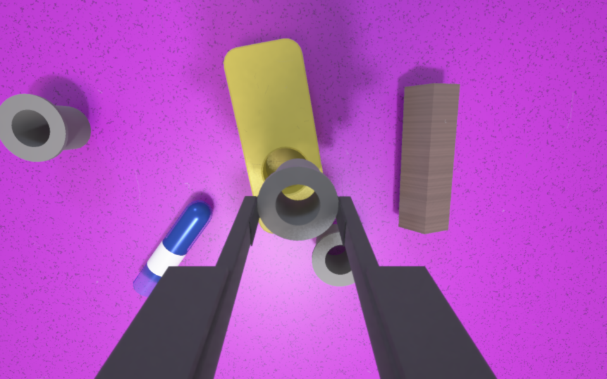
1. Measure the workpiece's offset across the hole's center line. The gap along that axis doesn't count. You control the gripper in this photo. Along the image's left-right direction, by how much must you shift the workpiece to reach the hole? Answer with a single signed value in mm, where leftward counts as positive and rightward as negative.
+6 mm
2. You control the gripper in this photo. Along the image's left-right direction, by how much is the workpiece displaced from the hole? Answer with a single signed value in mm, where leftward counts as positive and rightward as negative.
-6 mm
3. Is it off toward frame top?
No
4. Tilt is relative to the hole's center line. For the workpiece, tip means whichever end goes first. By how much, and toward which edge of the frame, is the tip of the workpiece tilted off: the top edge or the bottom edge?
10° toward the top edge
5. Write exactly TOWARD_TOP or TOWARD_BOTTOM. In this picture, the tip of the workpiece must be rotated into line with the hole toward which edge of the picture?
TOWARD_BOTTOM
